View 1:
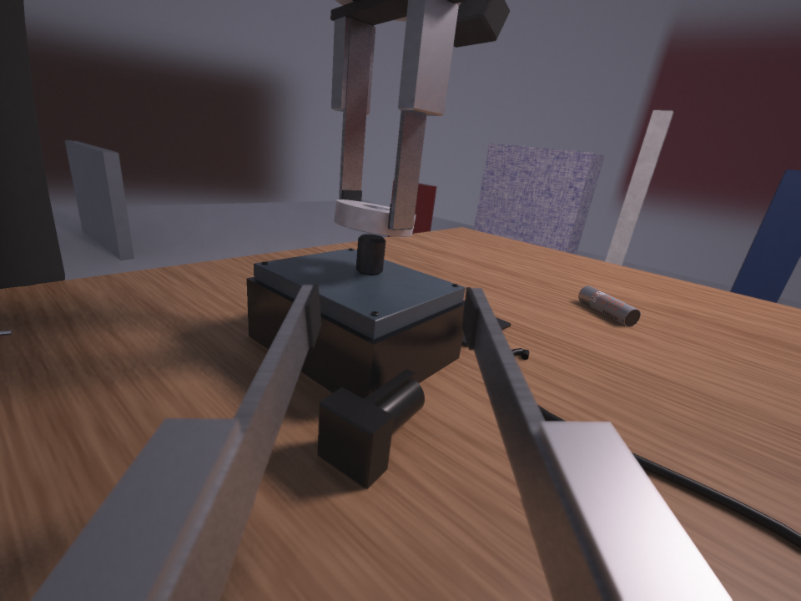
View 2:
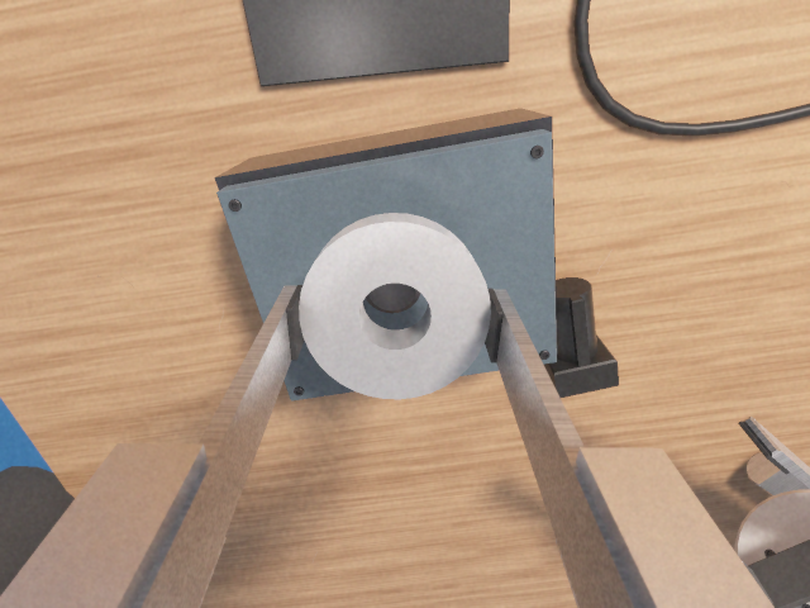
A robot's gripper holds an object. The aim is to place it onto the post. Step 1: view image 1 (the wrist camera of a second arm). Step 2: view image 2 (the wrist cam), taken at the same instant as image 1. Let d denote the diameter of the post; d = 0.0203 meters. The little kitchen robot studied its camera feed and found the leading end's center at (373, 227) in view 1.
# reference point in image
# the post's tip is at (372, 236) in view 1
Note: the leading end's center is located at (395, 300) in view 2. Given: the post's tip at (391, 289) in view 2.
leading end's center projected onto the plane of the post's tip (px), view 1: (372, 237)
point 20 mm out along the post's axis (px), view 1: (374, 208)
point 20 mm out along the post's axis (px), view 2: (390, 317)
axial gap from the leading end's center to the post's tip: 6.8 mm
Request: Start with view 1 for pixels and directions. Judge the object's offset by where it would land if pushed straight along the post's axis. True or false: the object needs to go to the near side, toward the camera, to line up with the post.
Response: False
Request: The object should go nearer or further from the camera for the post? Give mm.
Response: Further, 1.4 mm.
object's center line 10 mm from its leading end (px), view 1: (375, 213)
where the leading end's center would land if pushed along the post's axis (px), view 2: (395, 291)
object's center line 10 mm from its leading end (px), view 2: (395, 311)
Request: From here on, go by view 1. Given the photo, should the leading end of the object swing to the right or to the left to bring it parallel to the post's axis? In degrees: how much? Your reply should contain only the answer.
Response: right, 4 deg
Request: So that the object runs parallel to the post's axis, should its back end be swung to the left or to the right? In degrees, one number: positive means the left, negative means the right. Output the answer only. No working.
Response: 4
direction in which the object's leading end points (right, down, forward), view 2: [-0.01, -0.36, 0.93]
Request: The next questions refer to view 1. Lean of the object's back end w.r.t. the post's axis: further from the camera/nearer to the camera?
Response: further
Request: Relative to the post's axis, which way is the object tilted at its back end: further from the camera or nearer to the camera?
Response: further
